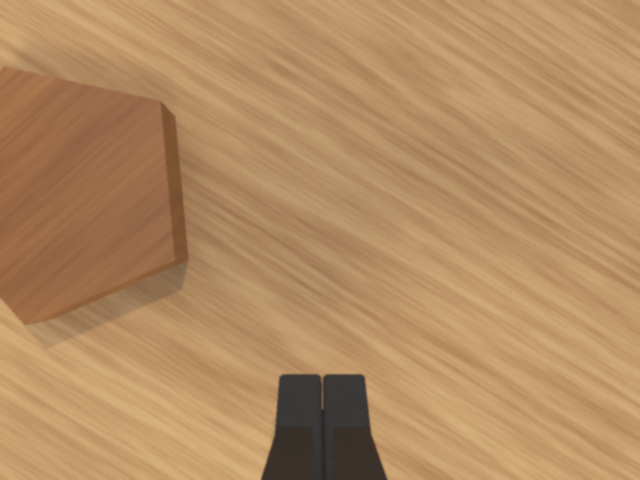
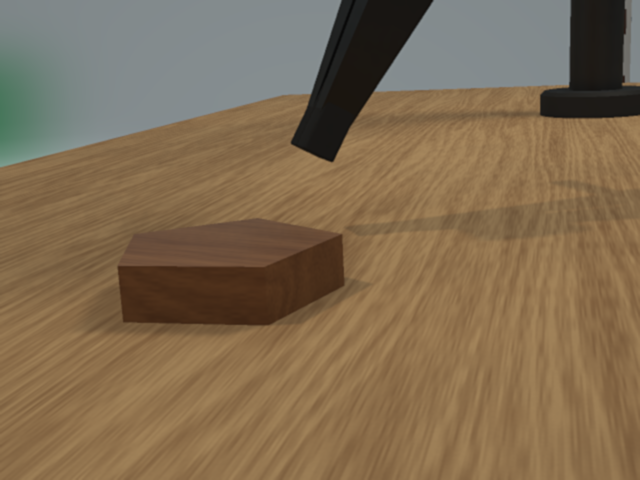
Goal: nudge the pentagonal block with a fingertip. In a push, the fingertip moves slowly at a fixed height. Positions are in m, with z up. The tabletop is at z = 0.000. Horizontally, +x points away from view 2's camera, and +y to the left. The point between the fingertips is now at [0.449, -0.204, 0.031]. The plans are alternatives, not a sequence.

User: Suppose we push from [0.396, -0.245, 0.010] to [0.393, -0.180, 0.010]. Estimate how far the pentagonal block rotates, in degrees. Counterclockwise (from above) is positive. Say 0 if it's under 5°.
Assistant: 23

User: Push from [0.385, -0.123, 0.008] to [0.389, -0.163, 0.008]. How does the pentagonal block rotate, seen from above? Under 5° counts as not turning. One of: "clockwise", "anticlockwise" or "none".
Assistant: clockwise

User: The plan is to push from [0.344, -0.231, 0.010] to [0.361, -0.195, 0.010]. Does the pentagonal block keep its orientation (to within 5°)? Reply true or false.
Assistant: true

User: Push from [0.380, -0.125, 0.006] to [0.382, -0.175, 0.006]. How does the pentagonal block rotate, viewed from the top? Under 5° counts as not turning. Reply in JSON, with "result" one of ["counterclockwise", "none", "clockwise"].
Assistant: {"result": "clockwise"}

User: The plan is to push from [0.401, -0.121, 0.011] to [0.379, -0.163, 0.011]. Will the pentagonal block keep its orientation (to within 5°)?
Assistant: Yes.
